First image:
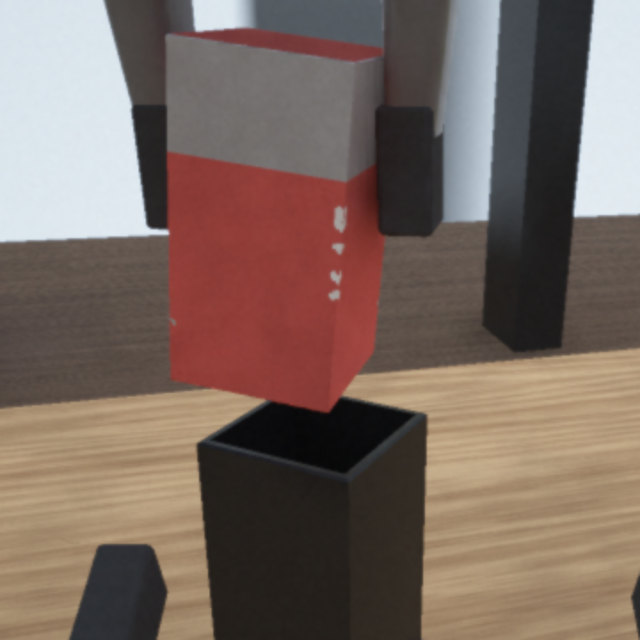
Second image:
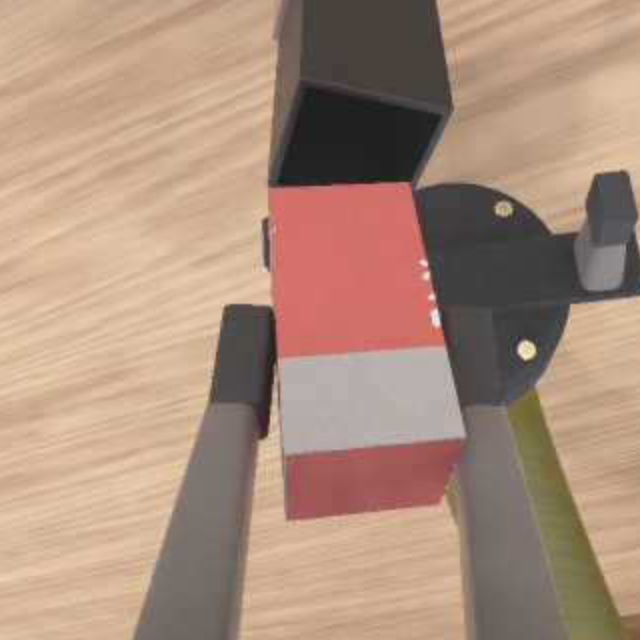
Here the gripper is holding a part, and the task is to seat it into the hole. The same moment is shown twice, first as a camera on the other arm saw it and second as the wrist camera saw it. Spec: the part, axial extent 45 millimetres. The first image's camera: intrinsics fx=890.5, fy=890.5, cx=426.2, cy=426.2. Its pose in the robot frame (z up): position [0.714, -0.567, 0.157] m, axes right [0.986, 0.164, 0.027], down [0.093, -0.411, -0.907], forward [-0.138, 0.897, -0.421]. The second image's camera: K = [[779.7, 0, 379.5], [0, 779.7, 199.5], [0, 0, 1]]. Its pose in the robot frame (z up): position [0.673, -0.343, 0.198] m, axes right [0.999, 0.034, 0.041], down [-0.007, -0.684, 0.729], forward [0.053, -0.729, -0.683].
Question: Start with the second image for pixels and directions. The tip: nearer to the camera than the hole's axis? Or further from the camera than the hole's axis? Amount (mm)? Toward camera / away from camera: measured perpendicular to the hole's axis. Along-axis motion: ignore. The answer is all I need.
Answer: further, 7 mm

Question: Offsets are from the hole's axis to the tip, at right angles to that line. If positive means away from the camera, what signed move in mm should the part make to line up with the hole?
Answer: -7 mm

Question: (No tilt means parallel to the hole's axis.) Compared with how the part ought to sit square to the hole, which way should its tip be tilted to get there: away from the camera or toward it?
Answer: Away from the camera

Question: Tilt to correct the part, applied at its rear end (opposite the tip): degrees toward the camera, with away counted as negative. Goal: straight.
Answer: 1.7°

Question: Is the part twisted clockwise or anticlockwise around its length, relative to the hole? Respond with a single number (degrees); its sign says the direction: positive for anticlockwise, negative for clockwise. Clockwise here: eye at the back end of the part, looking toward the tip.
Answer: +12.7

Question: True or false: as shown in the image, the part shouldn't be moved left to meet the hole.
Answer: True

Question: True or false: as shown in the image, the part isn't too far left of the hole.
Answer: False

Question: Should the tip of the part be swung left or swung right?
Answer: It should be swung right.

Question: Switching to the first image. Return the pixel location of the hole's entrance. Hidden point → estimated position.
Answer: (316, 426)

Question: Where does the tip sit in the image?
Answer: (278, 365)

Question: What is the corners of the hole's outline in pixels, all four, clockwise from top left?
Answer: (209, 440), (293, 387), (416, 414), (345, 474)

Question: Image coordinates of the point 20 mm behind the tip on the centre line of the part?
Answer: (284, 236)

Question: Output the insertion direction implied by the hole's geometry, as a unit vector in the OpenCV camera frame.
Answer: [-0.03, 0.91, 0.42]

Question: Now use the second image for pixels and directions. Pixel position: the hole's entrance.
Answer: (356, 151)

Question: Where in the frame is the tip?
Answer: (336, 229)

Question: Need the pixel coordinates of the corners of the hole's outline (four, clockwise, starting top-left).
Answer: (306, 85), (443, 115), (399, 207), (275, 184)

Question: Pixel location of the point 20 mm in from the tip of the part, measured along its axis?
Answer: (349, 326)

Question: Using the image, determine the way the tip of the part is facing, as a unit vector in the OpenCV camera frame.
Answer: [-0.14, -0.74, 0.65]

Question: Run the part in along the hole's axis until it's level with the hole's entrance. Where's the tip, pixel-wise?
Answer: (336, 177)

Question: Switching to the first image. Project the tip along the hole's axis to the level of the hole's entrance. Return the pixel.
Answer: (282, 442)

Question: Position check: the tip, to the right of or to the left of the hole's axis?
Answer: left

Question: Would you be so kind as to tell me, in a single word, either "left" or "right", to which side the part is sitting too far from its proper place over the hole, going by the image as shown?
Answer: left

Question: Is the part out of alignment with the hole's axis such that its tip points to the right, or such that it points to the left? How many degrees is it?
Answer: left, 4.9 degrees

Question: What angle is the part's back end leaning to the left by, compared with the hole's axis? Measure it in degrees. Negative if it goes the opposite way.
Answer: -4.9
